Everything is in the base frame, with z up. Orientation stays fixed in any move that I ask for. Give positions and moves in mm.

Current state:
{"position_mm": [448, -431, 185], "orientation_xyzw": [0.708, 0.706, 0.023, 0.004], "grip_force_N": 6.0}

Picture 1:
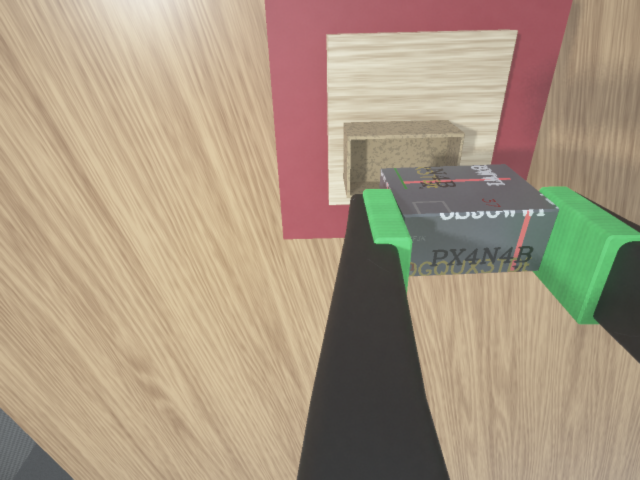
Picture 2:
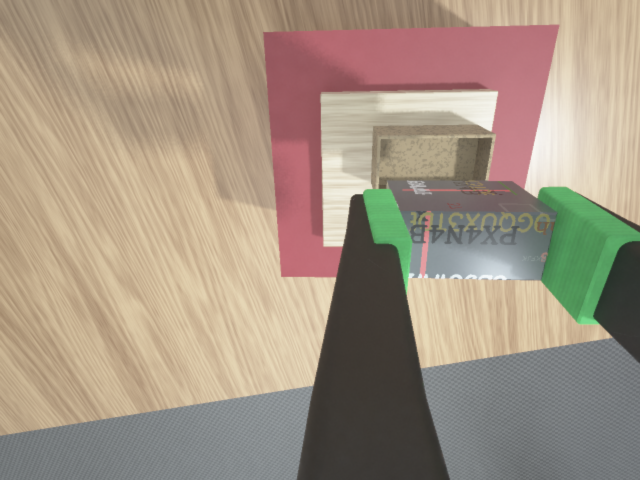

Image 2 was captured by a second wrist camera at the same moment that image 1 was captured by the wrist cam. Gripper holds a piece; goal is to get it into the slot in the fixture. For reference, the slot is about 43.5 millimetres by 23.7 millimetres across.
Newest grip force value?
6.0 N
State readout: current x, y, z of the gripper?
[448, -431, 185]
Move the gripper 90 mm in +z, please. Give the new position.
[448, -431, 275]
